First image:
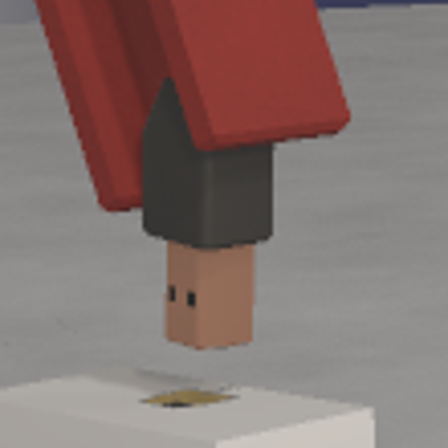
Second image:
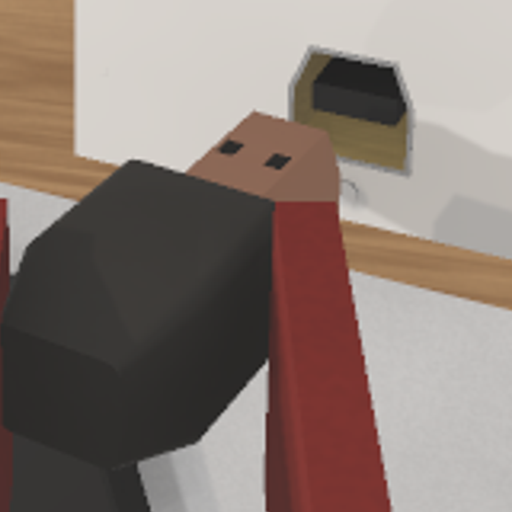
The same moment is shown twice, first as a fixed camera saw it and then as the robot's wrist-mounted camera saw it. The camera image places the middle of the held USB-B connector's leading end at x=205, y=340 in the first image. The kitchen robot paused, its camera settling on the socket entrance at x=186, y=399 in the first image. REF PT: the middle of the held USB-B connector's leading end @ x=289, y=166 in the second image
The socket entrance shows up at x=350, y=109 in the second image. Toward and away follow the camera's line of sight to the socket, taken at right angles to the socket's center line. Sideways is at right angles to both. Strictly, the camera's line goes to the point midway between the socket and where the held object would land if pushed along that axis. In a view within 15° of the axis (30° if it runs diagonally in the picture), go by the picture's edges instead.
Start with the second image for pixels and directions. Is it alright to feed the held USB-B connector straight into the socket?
No. Swing the held USB-B connector's back end 5 degrees right and 3 degrees closer to the camera, pivoting on its tip. Move the held USB-B connector 1.0 mm right and 2.5 mm closer to the camera. Then push it straight in.
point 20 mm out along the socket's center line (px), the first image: x=175, y=225
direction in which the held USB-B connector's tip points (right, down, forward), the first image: [-0.02, 0.94, 0.35]
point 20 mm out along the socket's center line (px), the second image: x=249, y=246
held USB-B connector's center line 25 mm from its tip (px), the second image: x=100, y=353
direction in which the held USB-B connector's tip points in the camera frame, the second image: [0.50, -0.27, 0.83]
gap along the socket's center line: 6.7 mm
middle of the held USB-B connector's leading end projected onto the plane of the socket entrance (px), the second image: x=321, y=124
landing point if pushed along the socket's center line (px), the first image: x=209, y=398

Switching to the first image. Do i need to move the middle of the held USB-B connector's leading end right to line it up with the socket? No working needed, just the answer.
no

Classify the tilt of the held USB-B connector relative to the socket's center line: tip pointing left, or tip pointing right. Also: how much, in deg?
left, 4 degrees

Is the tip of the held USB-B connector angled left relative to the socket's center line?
yes
